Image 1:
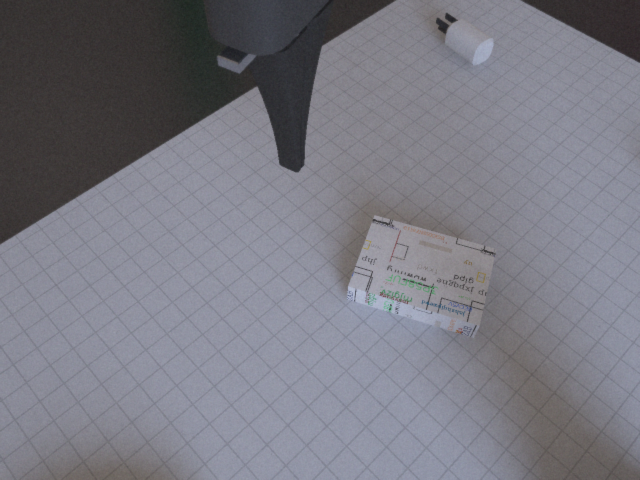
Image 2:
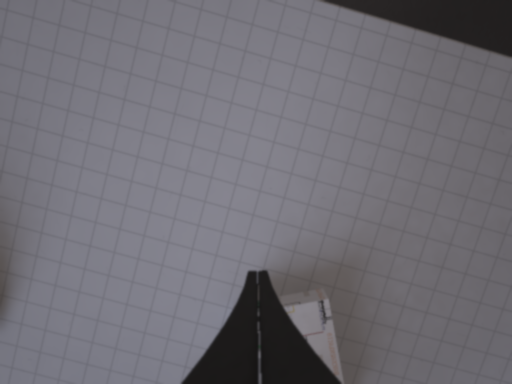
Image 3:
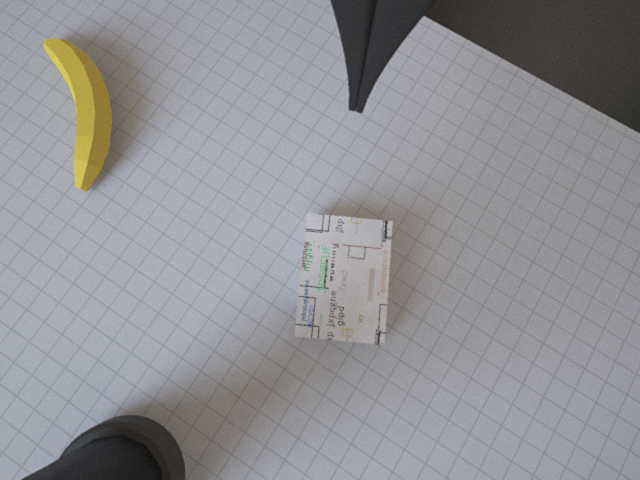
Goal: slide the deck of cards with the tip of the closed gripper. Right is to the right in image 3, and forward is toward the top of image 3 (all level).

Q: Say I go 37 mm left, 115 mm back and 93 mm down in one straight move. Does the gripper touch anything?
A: Yes.
